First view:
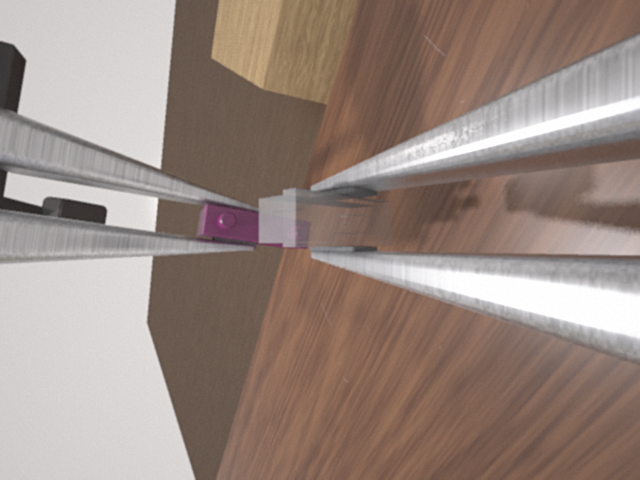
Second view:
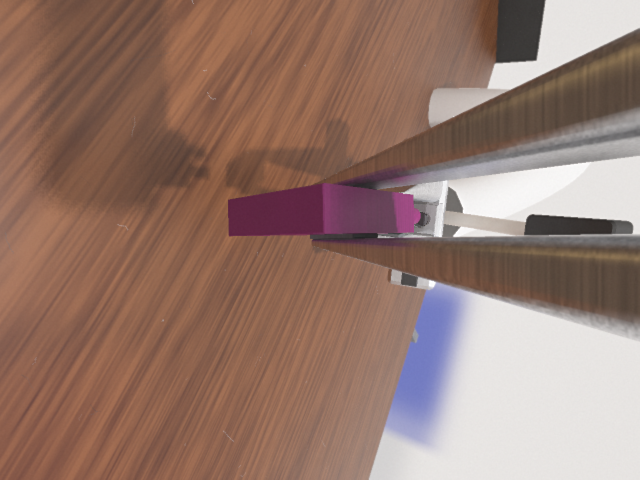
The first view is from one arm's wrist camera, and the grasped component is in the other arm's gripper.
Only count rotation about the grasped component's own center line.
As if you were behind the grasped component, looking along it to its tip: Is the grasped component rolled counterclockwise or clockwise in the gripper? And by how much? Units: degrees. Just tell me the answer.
0.0°
